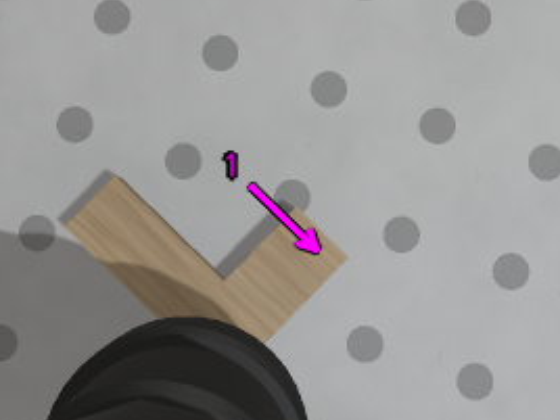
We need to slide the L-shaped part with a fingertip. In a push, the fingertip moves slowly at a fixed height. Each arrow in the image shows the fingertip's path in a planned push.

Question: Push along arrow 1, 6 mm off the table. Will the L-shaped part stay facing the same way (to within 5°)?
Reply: No
